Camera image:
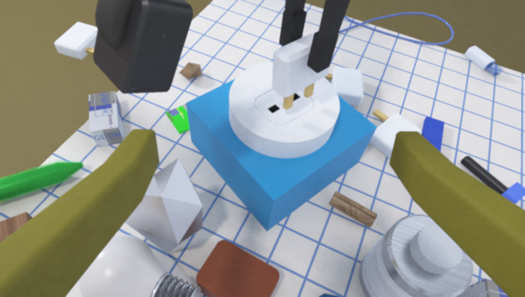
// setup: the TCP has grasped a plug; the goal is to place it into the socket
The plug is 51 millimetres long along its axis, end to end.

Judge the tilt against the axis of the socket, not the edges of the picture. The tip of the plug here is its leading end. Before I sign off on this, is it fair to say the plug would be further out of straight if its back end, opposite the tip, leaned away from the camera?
Yes

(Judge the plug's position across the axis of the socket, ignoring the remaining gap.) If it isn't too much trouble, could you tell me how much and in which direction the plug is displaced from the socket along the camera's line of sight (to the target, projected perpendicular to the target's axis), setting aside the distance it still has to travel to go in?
3.7 mm toward the camera

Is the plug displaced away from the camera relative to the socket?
No

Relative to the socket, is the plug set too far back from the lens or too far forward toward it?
Too far forward toward the lens, 3.7 mm.

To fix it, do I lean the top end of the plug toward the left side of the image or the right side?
Right side

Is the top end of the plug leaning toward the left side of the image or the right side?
Left side

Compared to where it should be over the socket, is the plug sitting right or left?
right
